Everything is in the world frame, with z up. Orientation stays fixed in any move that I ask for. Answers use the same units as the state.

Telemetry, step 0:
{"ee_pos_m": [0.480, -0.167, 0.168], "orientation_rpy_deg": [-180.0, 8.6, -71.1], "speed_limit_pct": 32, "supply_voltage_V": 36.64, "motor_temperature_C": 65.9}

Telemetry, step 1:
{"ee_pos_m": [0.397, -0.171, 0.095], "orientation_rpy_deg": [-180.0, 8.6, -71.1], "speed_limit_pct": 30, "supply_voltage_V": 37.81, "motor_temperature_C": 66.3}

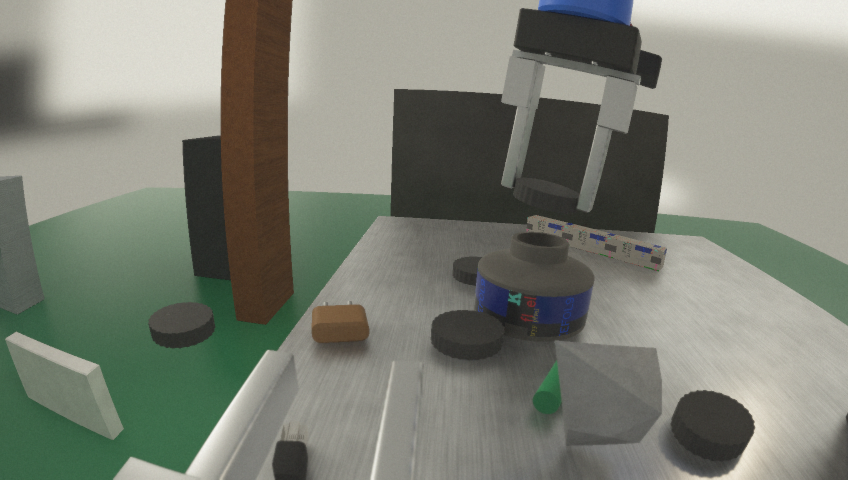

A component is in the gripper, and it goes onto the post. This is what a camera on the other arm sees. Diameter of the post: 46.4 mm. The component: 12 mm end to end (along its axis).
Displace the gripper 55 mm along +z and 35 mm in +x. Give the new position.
[0.432, -0.171, 0.150]
